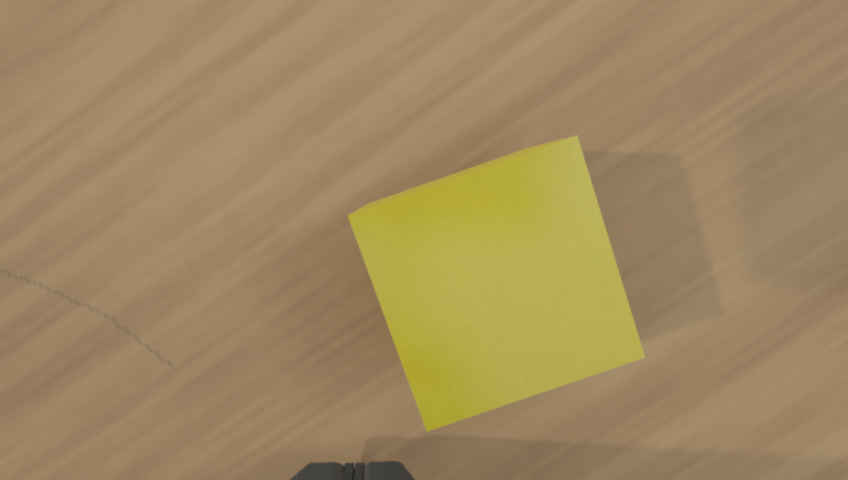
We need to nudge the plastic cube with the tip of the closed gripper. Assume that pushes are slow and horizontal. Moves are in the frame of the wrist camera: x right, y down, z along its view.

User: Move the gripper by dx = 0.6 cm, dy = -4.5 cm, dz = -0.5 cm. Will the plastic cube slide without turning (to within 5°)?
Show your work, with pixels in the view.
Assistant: The push goes from (355, 473) to (388, 200).
In the view, it goes mostly up.
The center of mass is at (483, 268). Projected to the push's height, it's at (479, 262).
The push's line passes left of the center of mass.
Pushing up, left of the center of mass, turns it clockwise.
Answer: No
